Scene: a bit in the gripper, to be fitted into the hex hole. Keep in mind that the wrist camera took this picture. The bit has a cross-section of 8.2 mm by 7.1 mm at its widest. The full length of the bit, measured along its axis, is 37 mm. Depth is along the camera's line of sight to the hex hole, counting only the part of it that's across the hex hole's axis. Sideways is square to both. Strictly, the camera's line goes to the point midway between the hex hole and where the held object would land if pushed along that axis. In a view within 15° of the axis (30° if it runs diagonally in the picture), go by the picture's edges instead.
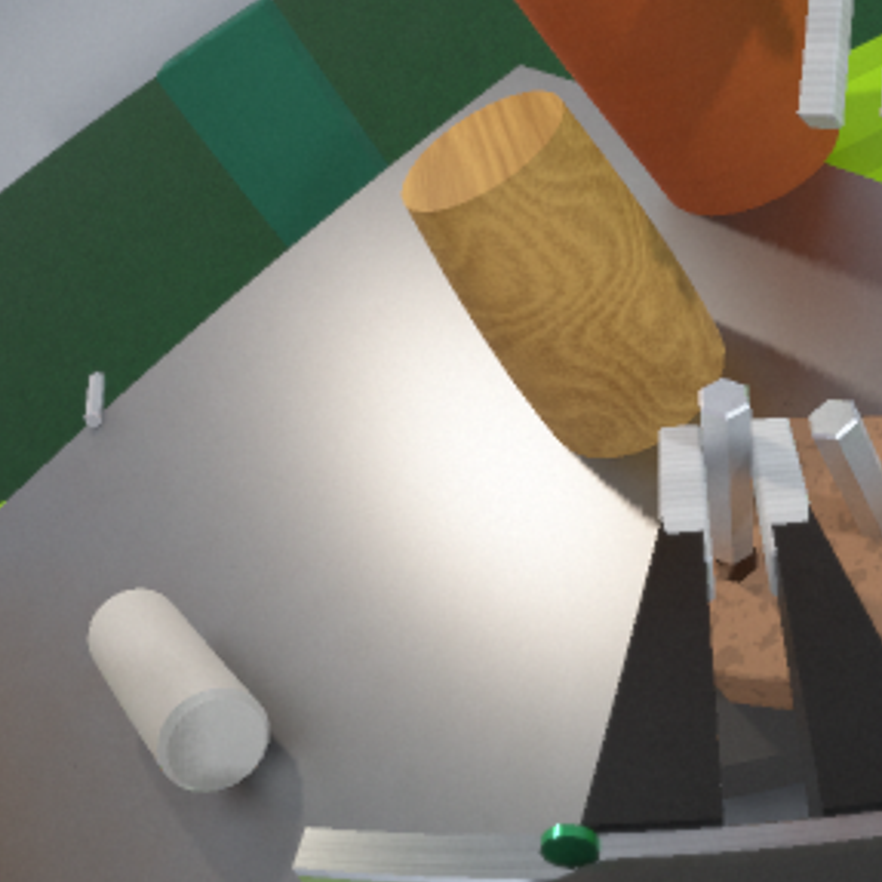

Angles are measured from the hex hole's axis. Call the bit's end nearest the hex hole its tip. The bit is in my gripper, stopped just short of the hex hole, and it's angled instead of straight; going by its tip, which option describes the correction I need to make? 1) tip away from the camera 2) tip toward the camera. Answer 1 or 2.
2
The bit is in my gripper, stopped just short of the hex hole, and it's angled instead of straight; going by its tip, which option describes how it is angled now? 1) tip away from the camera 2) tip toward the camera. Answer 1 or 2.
1
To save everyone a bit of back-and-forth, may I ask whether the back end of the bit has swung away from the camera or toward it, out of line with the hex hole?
Toward
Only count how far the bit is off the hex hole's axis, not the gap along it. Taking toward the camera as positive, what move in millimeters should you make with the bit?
1.6 mm
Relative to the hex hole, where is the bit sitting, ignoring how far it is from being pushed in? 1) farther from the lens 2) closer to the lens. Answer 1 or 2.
1
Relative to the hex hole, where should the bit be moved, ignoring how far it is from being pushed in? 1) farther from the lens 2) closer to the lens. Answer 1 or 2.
2
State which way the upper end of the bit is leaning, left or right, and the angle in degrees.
Right, 18 degrees
